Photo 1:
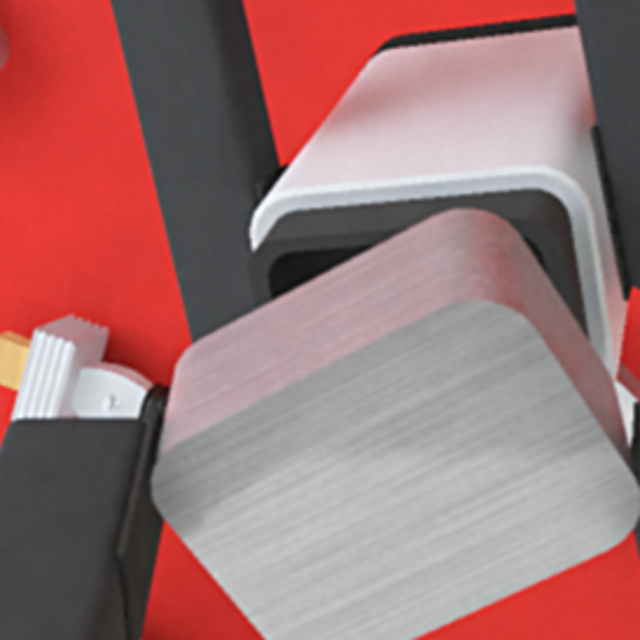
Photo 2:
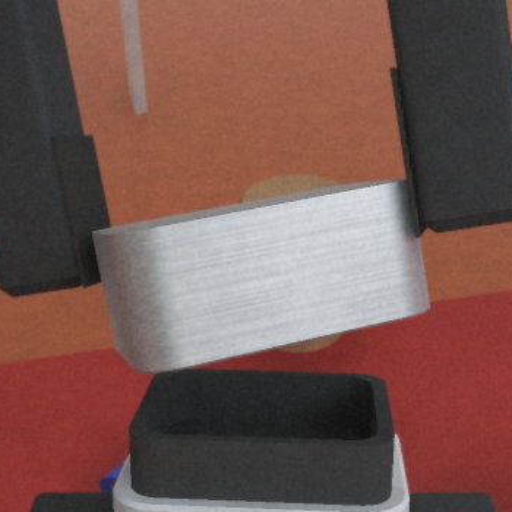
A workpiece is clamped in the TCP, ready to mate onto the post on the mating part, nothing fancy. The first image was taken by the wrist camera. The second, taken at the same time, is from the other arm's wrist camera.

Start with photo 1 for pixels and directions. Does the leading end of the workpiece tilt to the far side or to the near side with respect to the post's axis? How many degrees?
near side, 1°
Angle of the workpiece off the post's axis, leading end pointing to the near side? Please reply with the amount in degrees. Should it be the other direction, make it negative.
+1
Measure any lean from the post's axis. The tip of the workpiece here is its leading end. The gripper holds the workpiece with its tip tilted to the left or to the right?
The tip is tilted to the left.
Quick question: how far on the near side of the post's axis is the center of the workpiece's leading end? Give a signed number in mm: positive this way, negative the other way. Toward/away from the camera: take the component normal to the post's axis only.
0
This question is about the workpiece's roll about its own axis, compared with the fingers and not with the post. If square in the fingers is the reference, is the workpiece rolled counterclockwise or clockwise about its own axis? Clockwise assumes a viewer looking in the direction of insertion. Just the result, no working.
counterclockwise
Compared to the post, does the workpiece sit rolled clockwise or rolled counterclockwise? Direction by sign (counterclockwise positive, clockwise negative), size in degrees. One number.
+20
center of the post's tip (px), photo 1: (416, 340)
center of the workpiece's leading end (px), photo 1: (395, 389)
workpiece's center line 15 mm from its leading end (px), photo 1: (396, 483)
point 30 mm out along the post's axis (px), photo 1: (352, 493)
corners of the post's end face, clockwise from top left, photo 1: (240, 242), (557, 214), (592, 439), (289, 453)
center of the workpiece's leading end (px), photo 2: (266, 329)
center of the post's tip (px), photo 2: (265, 403)
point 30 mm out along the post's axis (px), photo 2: (267, 190)
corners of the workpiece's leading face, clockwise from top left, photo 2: (111, 345), (357, 291), (447, 309), (141, 379)
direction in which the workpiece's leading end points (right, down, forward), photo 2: [0.17, 0.97, 0.16]
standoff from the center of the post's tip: 11 mm
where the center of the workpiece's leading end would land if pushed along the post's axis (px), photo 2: (265, 403)
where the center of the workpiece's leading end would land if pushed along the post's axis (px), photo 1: (416, 340)
